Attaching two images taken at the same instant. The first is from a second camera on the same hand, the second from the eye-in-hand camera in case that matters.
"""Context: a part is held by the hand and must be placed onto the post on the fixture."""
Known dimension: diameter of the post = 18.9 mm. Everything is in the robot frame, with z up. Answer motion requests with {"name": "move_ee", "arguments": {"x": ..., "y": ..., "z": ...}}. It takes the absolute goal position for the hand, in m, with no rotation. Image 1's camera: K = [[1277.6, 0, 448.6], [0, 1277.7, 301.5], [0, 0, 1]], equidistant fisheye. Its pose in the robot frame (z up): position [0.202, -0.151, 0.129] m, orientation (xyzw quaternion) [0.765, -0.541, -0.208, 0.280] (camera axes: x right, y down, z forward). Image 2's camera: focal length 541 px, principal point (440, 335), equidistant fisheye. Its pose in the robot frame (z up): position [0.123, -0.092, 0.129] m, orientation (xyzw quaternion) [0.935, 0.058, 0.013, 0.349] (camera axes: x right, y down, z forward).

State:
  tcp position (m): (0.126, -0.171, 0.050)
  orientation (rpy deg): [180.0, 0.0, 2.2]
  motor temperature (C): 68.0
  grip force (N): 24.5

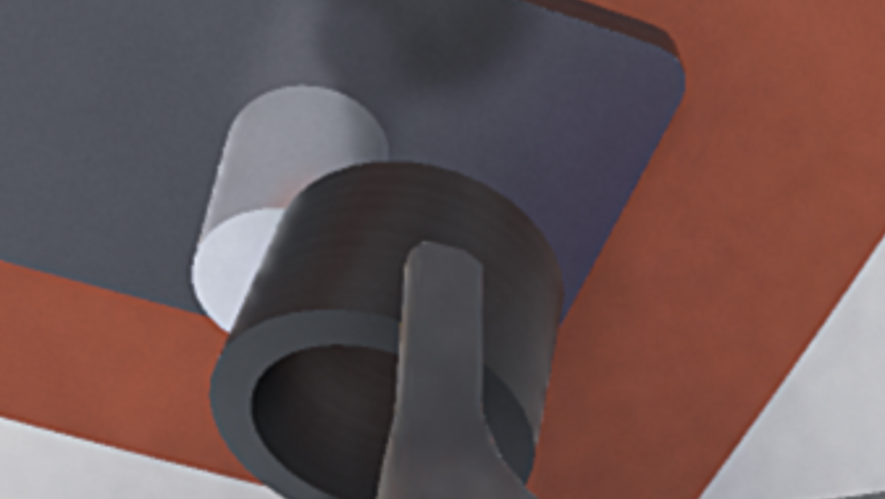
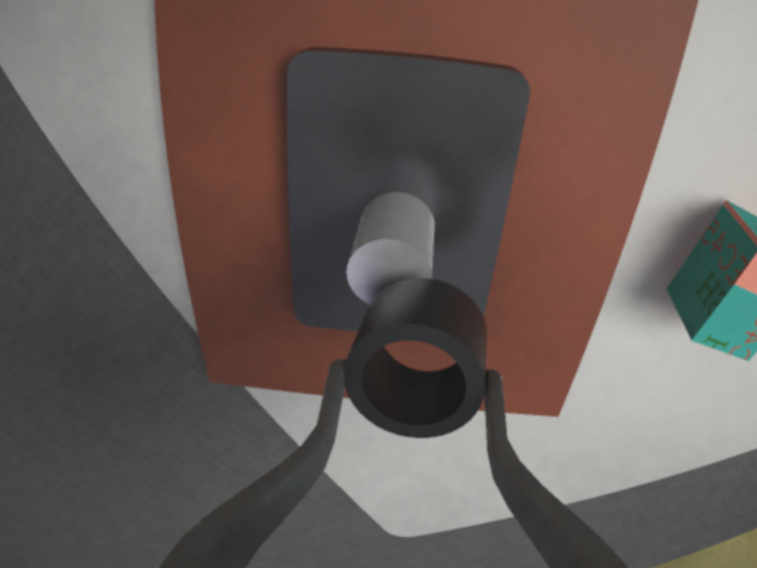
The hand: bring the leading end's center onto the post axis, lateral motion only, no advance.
{"name": "move_ee", "arguments": {"x": 0.117, "y": -0.160, "z": 0.050}}
